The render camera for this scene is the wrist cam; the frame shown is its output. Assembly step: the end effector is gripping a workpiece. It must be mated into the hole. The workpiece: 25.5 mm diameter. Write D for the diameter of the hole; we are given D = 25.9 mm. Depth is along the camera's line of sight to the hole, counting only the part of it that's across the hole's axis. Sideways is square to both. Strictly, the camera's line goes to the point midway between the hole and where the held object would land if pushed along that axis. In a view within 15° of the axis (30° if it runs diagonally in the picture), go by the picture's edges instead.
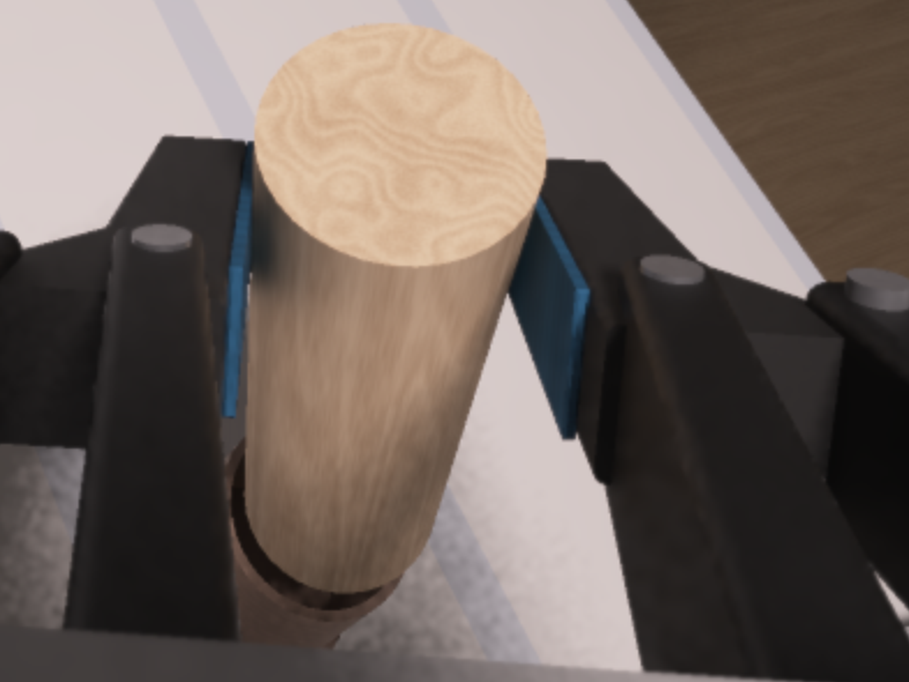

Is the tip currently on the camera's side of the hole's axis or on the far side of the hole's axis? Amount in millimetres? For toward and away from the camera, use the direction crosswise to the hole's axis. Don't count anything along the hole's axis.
Camera's side, 1.8 mm
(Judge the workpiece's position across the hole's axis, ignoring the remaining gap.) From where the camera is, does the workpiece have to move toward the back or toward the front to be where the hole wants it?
back
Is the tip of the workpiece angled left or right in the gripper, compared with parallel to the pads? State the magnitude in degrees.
0.0°
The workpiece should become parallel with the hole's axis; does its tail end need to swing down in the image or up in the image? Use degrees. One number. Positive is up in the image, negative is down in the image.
-12.8
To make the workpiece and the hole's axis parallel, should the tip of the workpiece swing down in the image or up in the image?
Up
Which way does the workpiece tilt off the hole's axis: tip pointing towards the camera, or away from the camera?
Away
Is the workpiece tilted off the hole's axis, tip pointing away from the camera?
Yes
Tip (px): [340, 493]
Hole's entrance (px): [317, 512]
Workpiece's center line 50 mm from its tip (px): [369, 318]
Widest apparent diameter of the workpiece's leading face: 196 px
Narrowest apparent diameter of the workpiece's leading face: 185 px
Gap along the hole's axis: 10.8 mm
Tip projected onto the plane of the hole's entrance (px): [309, 521]
